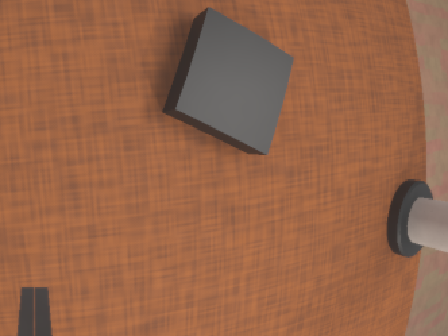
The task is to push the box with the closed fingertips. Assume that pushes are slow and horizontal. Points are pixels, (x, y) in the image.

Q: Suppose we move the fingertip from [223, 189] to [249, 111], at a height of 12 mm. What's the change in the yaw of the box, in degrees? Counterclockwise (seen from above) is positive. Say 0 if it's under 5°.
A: 22
